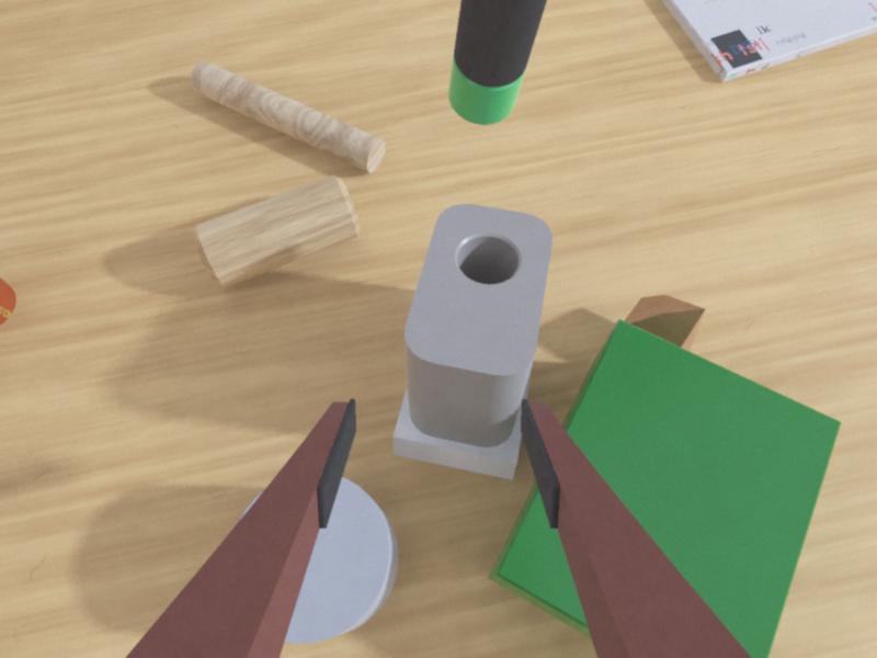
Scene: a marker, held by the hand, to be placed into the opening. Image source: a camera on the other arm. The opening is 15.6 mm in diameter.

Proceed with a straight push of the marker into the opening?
No. Tilt the marker's back end 6° left and 16° farther from the camera, pivoting on its leading end. Shift the marker 5 mm right and 6 mm closer to the camera. Then push it straight in.
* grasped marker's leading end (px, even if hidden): [481, 98]
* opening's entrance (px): [488, 258]
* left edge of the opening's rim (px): [457, 255]
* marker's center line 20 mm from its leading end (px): [498, 23]
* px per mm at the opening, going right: 4.0
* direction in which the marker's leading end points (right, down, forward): [-0.08, 0.28, 0.96]
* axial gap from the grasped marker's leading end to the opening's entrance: 42 mm
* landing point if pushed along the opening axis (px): [469, 238]
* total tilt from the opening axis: 17°
